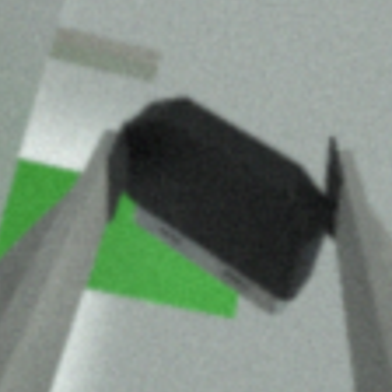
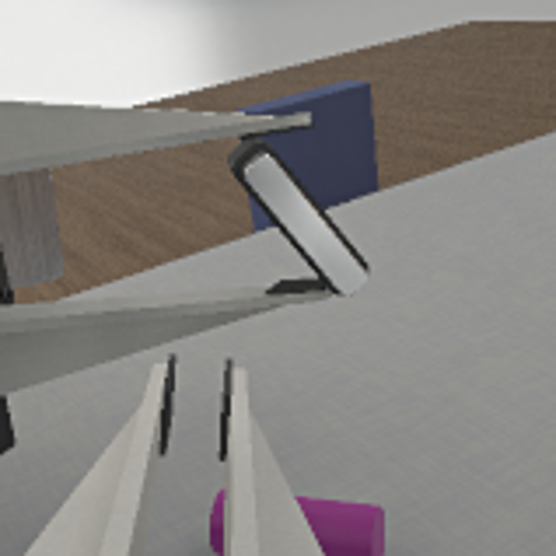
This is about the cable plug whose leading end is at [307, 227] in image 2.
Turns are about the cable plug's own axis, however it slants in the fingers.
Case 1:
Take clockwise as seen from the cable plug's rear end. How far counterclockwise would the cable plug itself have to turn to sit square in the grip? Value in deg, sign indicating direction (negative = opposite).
31

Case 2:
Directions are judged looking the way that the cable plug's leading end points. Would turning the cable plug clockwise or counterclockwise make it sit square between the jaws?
Counterclockwise

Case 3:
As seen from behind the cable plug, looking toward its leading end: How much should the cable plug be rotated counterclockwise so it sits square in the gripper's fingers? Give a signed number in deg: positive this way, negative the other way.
31
